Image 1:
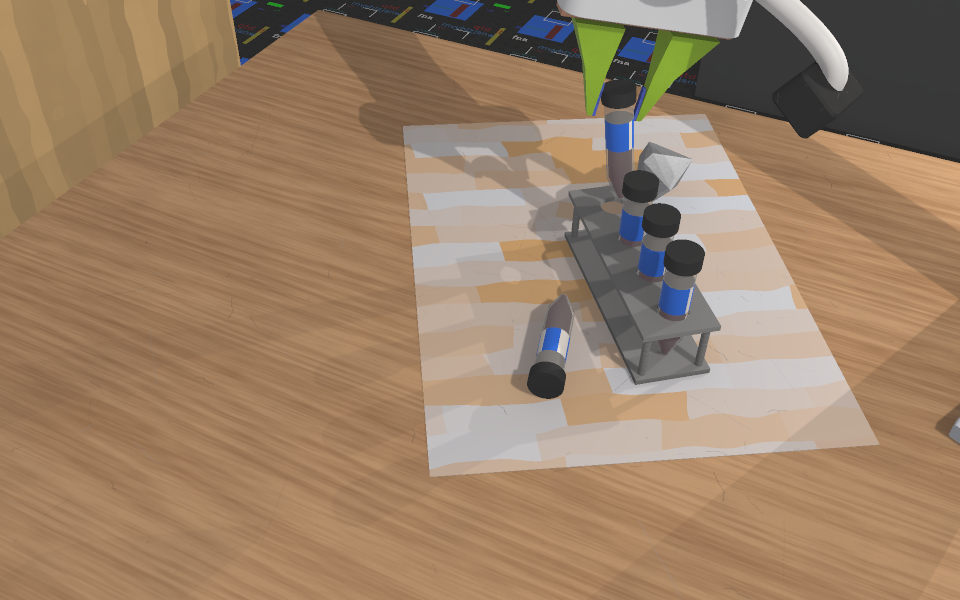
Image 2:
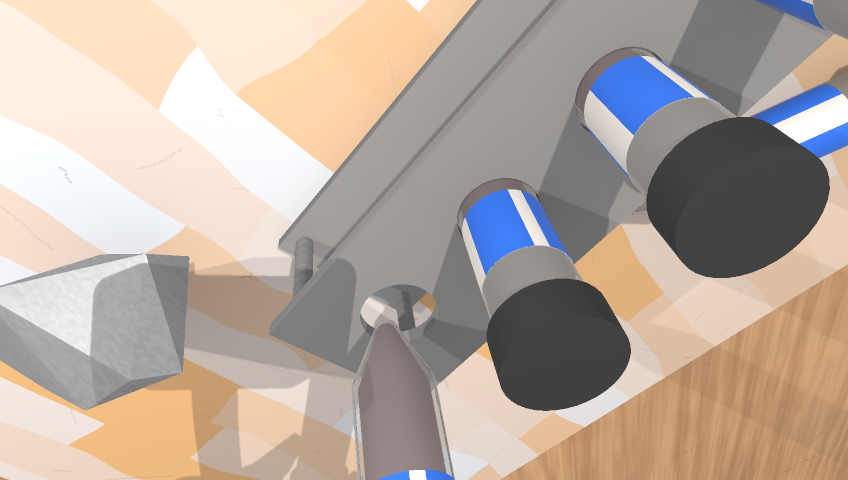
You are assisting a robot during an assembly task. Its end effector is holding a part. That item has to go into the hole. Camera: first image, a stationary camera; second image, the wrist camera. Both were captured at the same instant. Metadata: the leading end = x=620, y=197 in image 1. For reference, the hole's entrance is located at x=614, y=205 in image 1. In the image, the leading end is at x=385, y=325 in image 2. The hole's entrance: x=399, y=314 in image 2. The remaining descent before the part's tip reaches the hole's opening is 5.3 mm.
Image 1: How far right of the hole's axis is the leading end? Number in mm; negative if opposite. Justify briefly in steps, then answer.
Leading end at x=620, y=197, hole at x=614, y=205
Gap along the axis ≈ 5.3 mm
Pushed straight in, it lands at x=619, y=203
Its miss has a component of 5.0 px right
Scale that way ≈ 1.49 px/mm
Offset = 5.0 / 1.49 = 3.4 mm
Final answer: 3.4

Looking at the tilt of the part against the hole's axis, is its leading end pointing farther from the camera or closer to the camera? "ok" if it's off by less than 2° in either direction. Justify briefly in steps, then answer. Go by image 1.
If it were straight, the part would be seen about 55° from end-on
It's seen about 58° from end-on
Its rear end leans 58 - 55 = 3° farther from the camera, so its leading end points closer to the camera
Final answer: closer

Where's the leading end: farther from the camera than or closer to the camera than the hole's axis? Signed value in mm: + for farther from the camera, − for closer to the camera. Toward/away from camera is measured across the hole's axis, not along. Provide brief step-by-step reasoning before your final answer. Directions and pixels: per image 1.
Image 1: leading end at x=620, y=197, hole at x=614, y=205
Image 2: leading end at x=385, y=325, hole at x=399, y=314
Let g be the gap along the axis, d the offset away from image 1's camera, and s the offset to the right in image 1
s ≈ 3.3 mm
In image 1 it looks 5.8 mm out along the axis: 0.81 g + 0.58 d = 5.8
In image 2 it looks -3.6 mm across the axis (right is positive): -0.93 d - 0.36 s = -3.6
Solving: g = 5.3 mm, d = 2.6 mm
Final answer: 2.6

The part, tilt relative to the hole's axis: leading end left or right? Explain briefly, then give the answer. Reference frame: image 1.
Leading end at x=620, y=197
50 mm back along its center line: x=619, y=131
If it were straight, that would be at x=629, y=133
The difference has a component of 10.5 px left
At about 1.57 px/mm, that's 10.5 / 1.57 = 6.7 mm
Its rear end leans asin(6.7 / 50) = 8° that way, so its leading end points right
Final answer: right
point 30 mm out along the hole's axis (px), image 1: x=619, y=168
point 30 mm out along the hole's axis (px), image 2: x=414, y=413
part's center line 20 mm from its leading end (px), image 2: x=395, y=399
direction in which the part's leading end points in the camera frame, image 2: [-0.15, -0.69, 0.71]
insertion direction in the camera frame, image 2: [-0.14, -0.58, 0.80]
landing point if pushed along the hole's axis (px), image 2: x=383, y=310

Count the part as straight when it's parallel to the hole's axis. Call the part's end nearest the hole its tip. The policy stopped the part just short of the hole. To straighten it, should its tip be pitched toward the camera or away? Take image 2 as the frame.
Its tip should be pitched away from the camera.

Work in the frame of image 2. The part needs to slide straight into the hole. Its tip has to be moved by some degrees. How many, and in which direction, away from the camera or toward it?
8 degrees, away from the camera.
